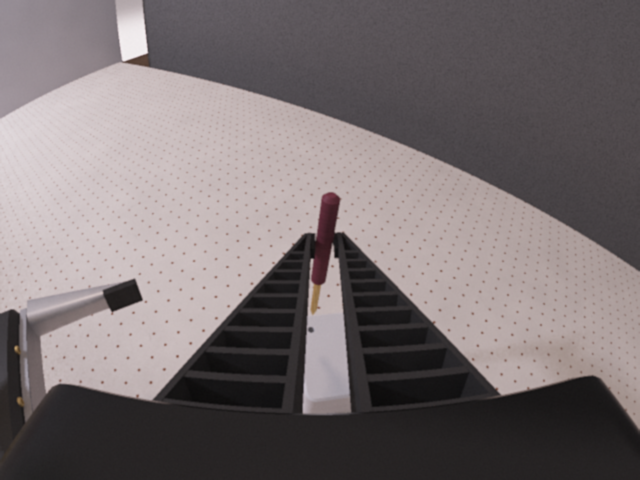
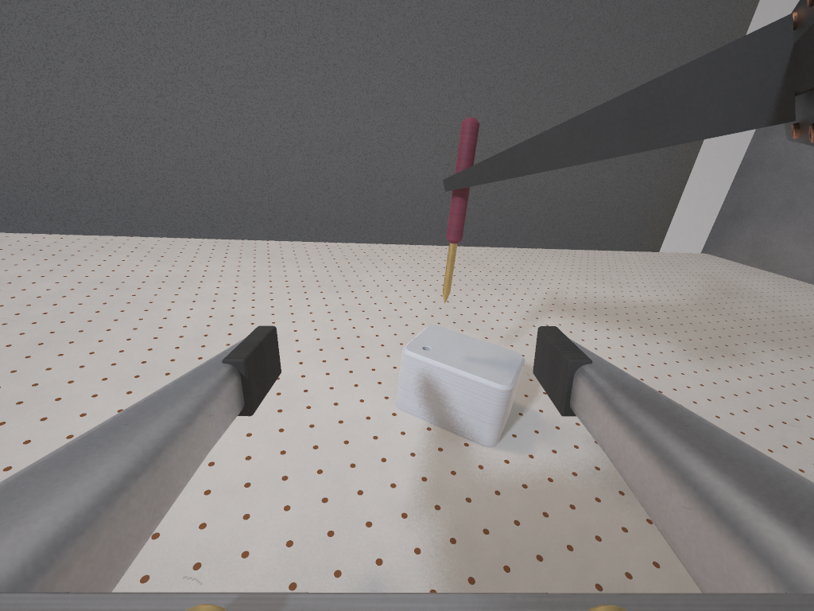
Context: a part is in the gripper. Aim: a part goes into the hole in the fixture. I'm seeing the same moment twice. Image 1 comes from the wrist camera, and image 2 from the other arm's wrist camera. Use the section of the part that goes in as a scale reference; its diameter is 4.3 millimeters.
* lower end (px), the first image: (312, 315)
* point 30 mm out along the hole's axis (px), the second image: (434, 302)
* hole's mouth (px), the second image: (426, 348)
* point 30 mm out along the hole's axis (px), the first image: (314, 307)
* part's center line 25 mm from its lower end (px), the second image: (451, 258)
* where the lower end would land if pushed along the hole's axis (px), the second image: (435, 353)
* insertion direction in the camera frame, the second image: [-0.12, 0.91, 0.39]
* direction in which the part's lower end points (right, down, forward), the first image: [-0.10, 0.72, 0.68]
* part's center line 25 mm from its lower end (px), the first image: (316, 291)
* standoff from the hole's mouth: 3.23 cm
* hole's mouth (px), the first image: (311, 329)
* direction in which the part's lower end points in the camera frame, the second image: [-0.10, 0.93, 0.36]
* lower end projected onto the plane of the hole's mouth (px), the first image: (309, 338)

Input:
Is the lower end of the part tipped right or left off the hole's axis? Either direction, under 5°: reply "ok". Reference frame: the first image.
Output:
ok

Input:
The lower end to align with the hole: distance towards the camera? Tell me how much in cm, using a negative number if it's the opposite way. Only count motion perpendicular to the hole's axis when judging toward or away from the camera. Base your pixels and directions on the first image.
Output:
-0.73

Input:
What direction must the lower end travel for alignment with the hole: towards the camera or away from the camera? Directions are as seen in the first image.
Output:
away
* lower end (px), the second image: (444, 303)
